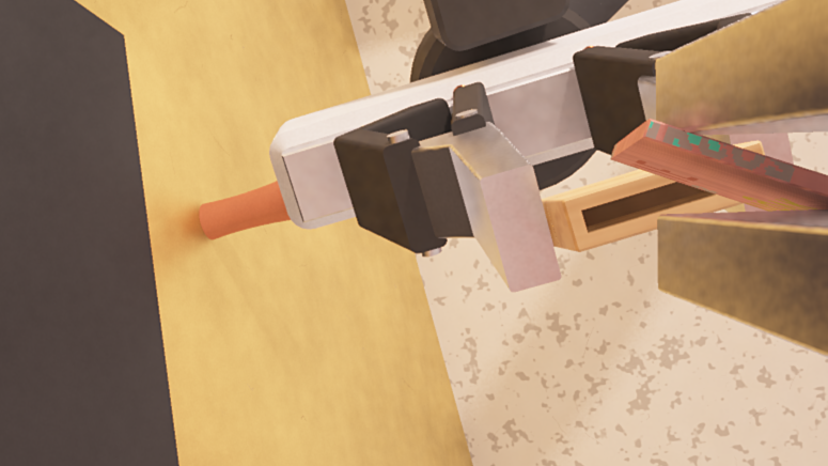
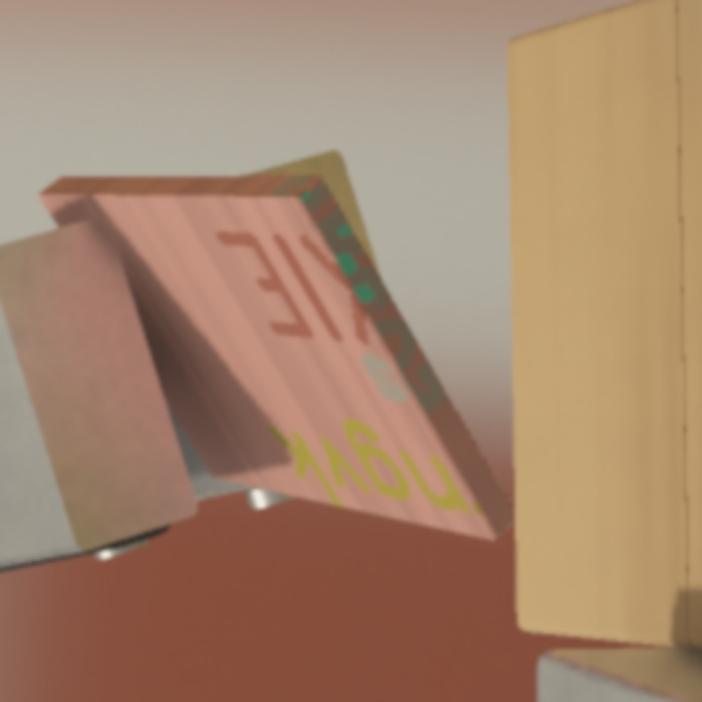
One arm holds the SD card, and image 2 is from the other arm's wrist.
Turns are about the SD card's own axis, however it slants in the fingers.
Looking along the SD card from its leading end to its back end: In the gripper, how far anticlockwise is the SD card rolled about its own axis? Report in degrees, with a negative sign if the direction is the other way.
20
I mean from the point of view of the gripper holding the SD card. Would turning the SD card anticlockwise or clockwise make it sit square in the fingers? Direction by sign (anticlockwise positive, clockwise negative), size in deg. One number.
20
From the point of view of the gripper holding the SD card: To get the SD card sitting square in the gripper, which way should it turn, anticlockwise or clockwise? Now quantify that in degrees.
Anticlockwise, 20°
